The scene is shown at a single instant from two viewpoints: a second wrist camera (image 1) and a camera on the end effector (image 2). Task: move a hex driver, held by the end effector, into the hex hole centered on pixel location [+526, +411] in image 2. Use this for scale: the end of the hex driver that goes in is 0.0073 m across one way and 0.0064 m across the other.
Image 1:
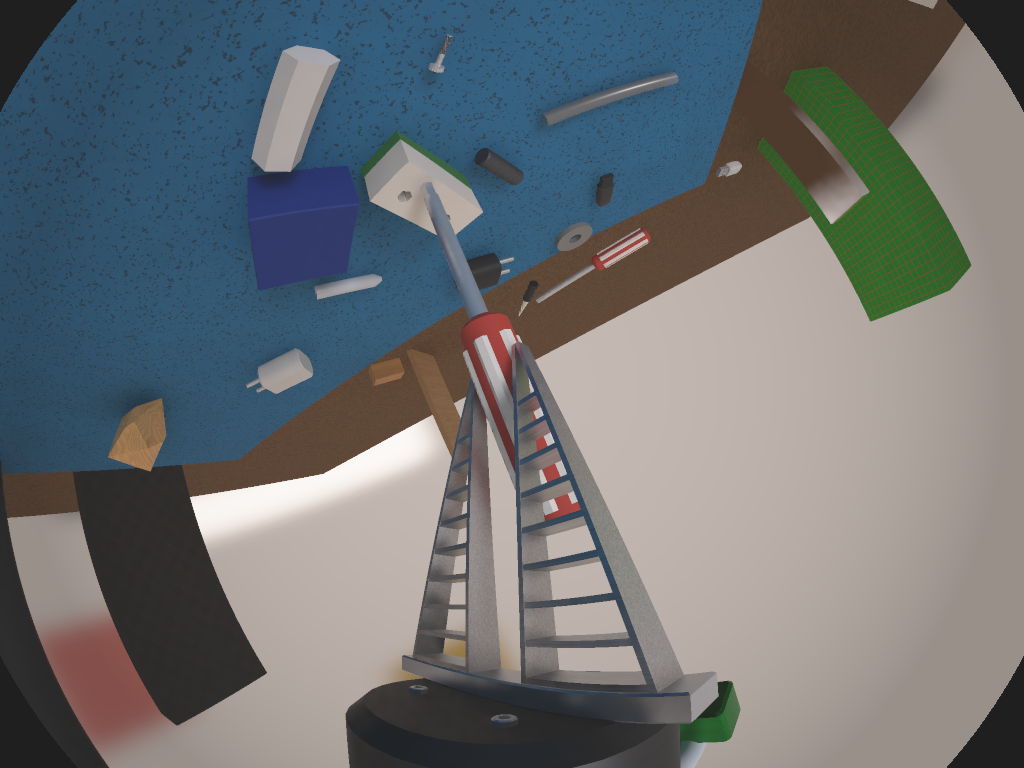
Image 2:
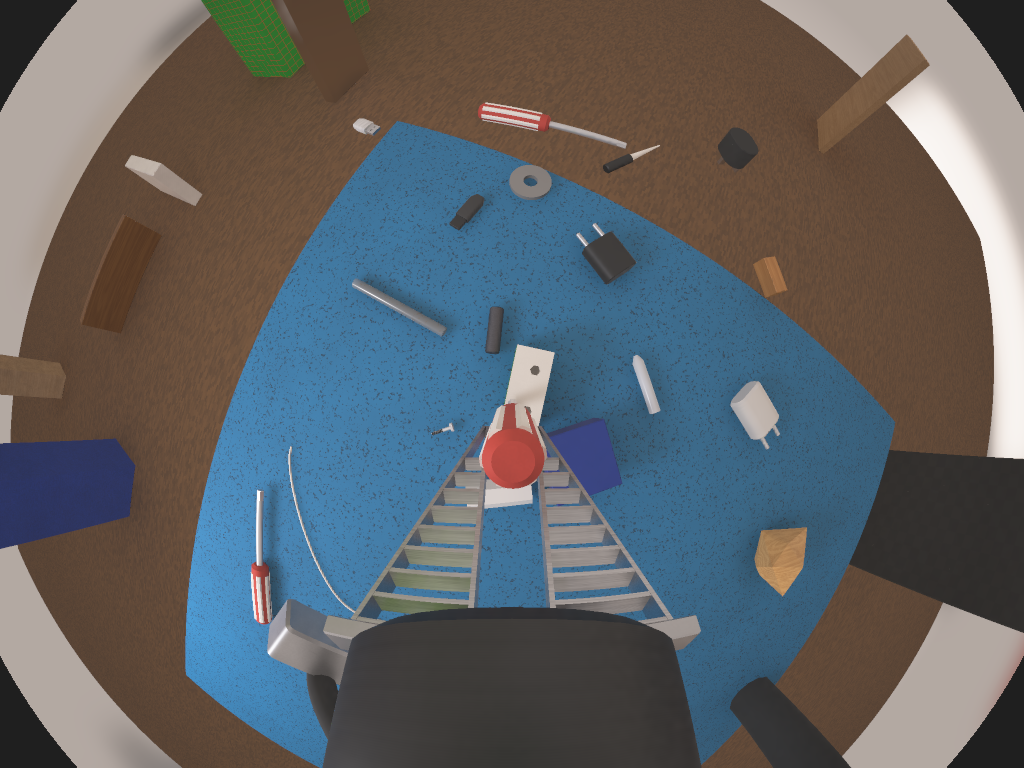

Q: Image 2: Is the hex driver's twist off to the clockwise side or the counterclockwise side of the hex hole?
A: counterclockwise

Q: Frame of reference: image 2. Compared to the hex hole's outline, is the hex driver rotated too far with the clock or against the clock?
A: against

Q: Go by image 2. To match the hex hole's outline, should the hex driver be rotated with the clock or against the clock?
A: with

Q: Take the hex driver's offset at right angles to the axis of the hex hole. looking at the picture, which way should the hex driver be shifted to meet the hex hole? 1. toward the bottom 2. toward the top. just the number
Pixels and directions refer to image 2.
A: 1

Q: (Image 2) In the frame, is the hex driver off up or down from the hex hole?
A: up

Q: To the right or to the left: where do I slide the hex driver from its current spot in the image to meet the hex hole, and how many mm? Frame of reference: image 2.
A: To the right, 10.1 mm
